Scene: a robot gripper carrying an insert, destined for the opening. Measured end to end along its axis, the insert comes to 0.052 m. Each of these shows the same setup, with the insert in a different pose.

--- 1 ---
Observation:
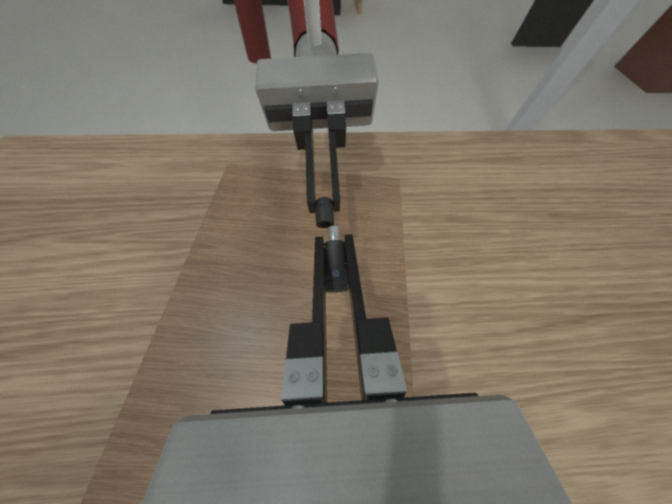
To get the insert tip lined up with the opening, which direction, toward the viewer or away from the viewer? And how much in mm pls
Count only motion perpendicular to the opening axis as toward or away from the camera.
5.7 mm away

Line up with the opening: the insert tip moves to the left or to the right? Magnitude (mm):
7.0 mm left

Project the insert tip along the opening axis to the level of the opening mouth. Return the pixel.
(333, 221)

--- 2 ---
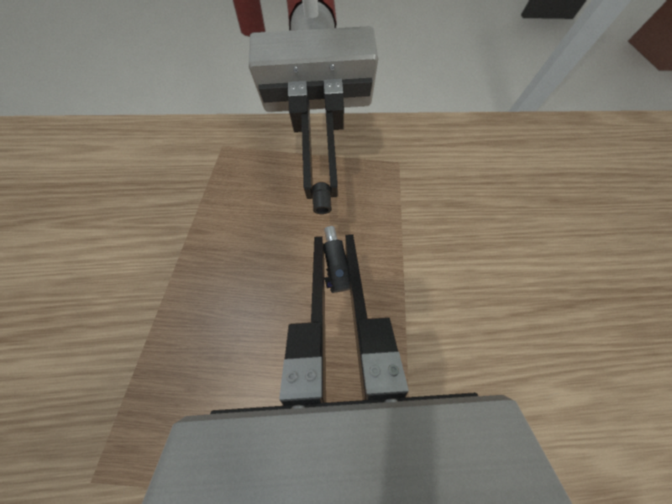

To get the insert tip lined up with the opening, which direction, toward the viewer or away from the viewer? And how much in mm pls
1.4 mm away

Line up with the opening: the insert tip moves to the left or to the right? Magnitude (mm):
5.2 mm left

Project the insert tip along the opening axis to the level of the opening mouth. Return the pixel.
(328, 209)

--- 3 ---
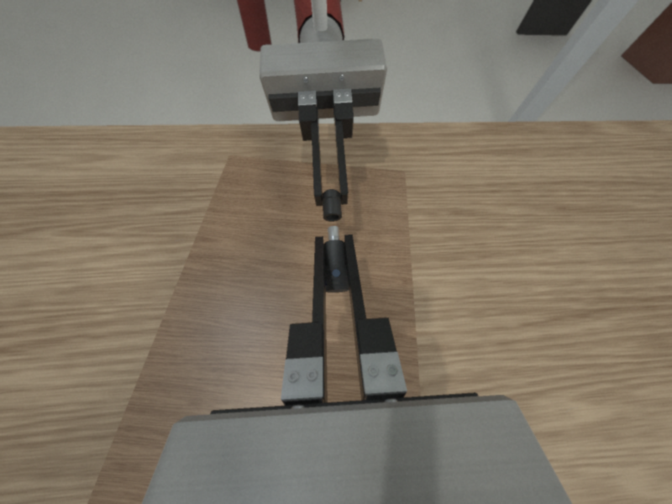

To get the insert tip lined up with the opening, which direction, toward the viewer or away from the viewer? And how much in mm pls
0.0 mm

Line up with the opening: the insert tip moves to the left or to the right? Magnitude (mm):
0.0 mm

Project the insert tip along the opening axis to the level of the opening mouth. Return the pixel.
(332, 217)

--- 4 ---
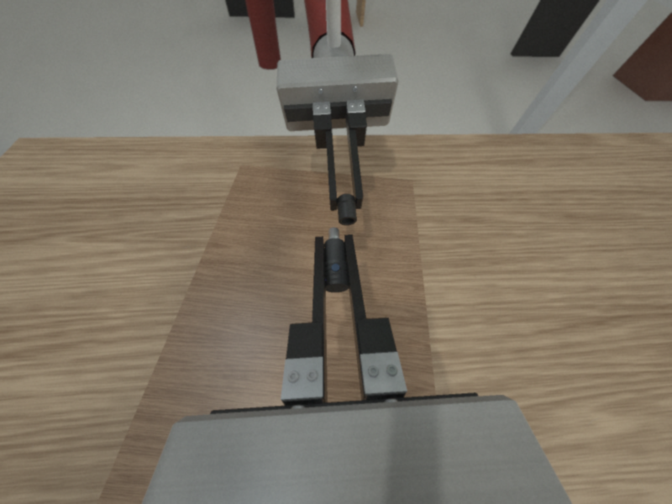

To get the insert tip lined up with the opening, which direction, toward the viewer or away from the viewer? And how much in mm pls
0.1 mm toward

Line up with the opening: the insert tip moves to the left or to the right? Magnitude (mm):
12.5 mm right

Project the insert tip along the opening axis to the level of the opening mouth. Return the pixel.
(333, 222)

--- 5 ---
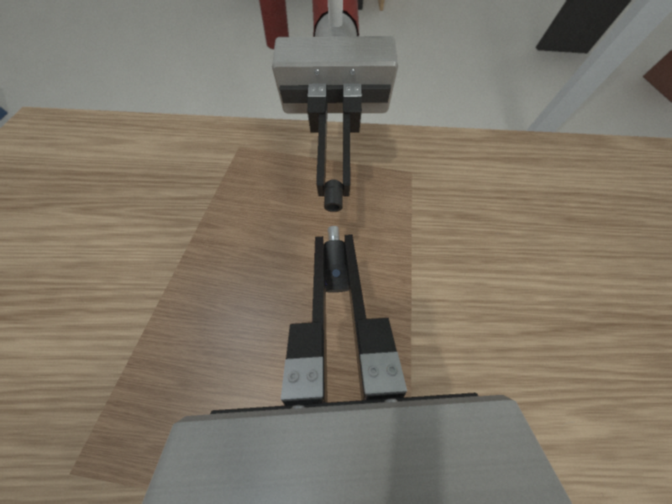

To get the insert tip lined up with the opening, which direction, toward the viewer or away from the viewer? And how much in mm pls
2.6 mm toward

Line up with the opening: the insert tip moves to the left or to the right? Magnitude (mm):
0.3 mm left

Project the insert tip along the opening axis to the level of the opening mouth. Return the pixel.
(333, 209)

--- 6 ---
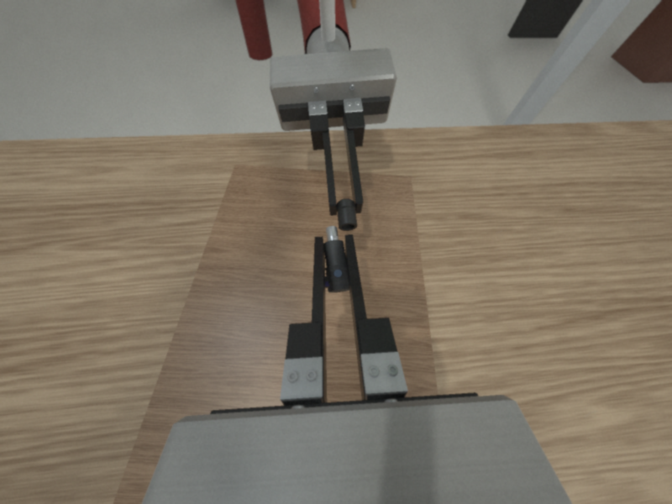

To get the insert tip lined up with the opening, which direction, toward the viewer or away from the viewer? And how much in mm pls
2.7 mm away

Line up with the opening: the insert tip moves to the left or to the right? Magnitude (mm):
14.0 mm right

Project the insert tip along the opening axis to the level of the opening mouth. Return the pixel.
(331, 227)

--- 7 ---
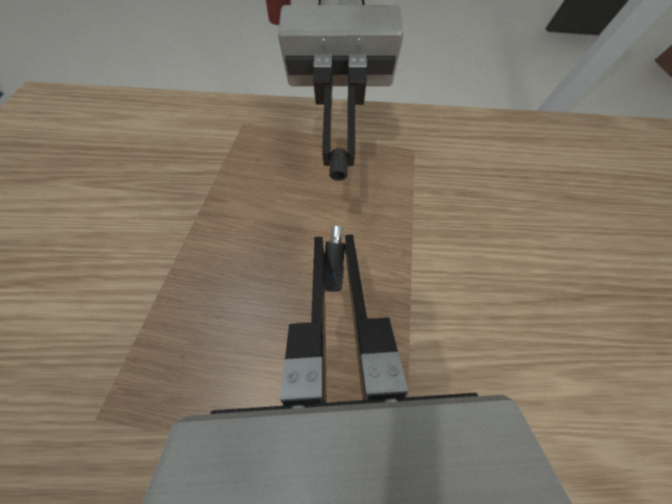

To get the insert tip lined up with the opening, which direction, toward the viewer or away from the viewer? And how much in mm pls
3.5 mm away

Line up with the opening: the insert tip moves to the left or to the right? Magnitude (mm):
0.1 mm right

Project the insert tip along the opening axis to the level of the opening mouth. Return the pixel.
(338, 173)

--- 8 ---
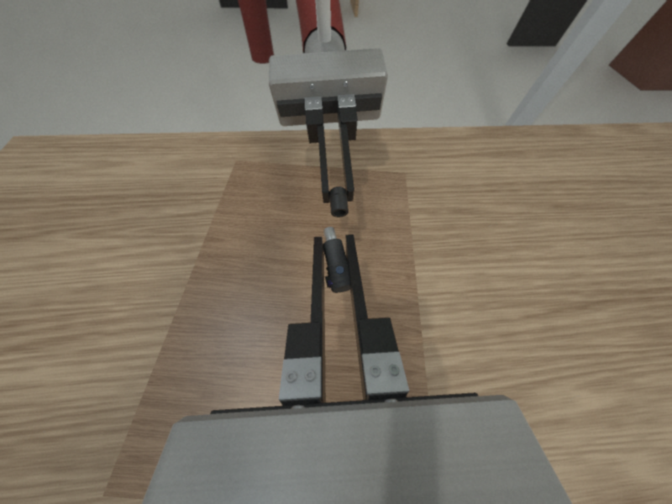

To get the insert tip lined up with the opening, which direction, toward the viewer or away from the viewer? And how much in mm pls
6.4 mm away

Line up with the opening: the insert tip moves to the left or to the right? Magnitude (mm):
10.7 mm right

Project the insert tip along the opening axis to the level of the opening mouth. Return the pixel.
(327, 210)
